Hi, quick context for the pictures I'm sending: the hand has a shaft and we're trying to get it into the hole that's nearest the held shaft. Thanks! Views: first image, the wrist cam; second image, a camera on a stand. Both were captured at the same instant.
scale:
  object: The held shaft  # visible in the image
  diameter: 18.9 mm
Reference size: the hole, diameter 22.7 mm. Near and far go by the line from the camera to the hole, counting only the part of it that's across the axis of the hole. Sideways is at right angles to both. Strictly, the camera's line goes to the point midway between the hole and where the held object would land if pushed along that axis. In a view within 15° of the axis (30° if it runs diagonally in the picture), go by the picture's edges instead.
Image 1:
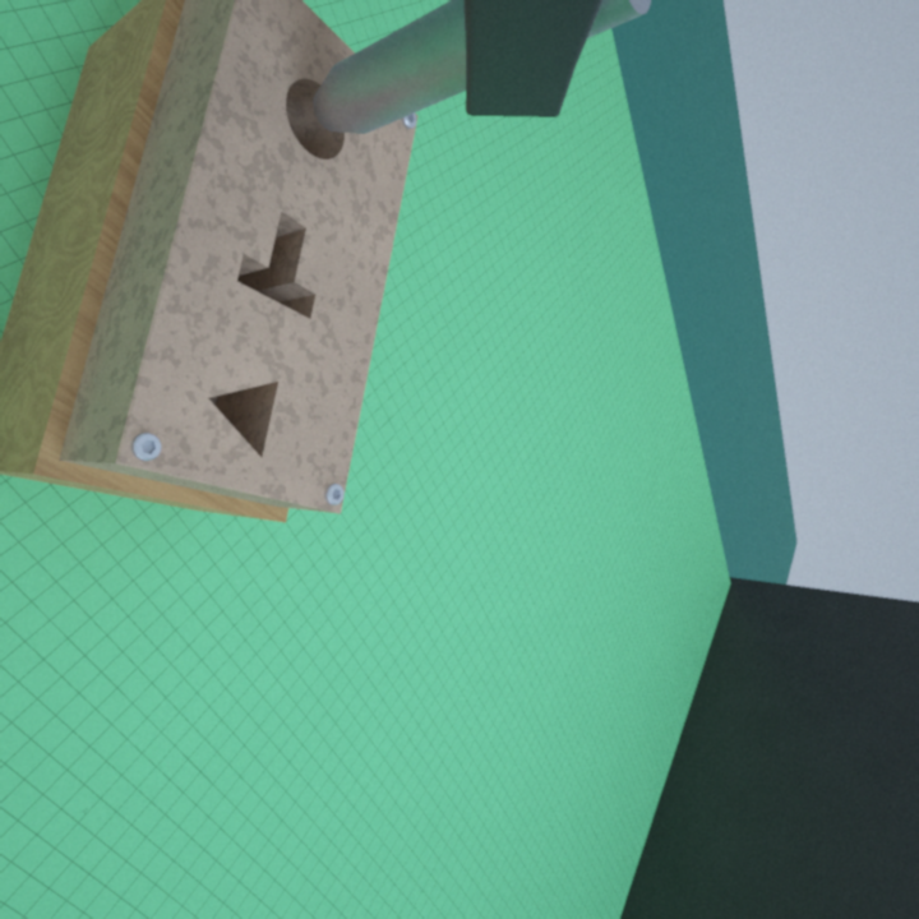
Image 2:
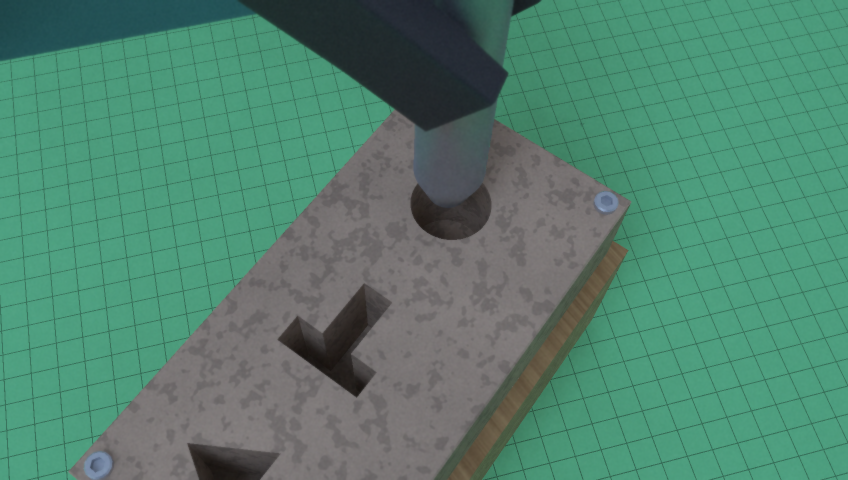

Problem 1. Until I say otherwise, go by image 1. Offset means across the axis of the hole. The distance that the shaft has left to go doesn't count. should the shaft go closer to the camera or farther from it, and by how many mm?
farther from the camera, 1.1 mm

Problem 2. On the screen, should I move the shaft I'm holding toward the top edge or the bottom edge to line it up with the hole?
bottom
